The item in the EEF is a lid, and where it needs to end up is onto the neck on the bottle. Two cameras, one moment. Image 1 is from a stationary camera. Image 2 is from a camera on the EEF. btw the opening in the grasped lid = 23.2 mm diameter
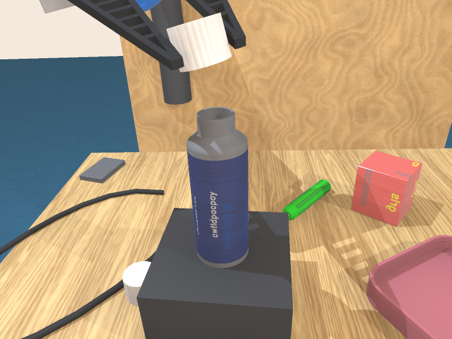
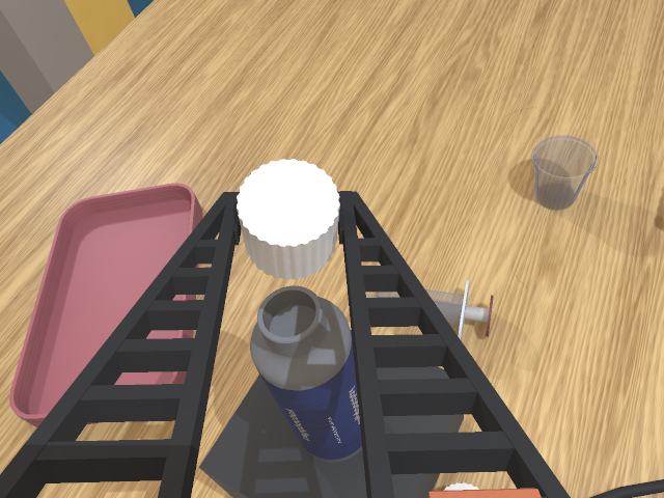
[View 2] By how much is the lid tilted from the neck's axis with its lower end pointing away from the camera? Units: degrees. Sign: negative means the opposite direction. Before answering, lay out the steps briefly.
If it were straight, the lid would be seen about 40° from end-on
It's seen about 28° from end-on
Its top leans 40 - 28 = 12° closer to the camera, so its lower end points farther from the camera
Answer: 12
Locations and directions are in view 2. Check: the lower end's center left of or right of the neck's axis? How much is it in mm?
Right, 8.7 mm
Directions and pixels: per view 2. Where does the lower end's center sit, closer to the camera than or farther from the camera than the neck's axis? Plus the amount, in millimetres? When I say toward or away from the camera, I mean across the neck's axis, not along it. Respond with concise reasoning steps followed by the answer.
View 2: lower end at (290, 238), neck at (289, 312)
View 1: lower end at (205, 63), neck at (215, 113)
Let g be the gap along the axis, d the offset away from view 2's camera, and s the offset to the right in view 2
s ≈ 8.7 mm
In view 2 it looks 20.2 mm out along the axis: 0.55 g + 0.83 d - 0.03 s = 20.2
In view 1 it looks 25.0 mm out along the axis: 0.94 g - 0.27 d - 0.22 s = 25.0
Solving: g = 30.0 mm, d = 4.8 mm
Answer: Farther, 4.8 mm
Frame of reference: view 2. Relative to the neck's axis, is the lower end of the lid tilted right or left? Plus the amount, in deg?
Left, 6 degrees
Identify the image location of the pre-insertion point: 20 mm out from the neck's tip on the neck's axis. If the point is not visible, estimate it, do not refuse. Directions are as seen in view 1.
(213, 78)
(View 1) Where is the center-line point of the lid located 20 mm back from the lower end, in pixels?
(193, 22)
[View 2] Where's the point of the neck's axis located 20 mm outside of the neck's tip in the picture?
(275, 279)
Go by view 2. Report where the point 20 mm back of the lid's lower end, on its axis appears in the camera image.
(288, 202)
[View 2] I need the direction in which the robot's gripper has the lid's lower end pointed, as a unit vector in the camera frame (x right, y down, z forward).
[-0.03, 0.46, 0.89]
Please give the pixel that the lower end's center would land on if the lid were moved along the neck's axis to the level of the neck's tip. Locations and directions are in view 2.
(309, 292)
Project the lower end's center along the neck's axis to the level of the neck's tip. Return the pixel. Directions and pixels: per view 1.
(209, 119)
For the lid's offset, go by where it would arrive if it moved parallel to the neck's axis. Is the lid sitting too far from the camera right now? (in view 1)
No
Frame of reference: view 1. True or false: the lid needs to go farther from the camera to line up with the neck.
True
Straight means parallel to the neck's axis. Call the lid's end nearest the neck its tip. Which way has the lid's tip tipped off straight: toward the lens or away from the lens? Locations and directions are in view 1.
Toward the lens, by 6°.
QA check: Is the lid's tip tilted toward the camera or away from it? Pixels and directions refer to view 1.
The tip is tilted 6° toward the camera.
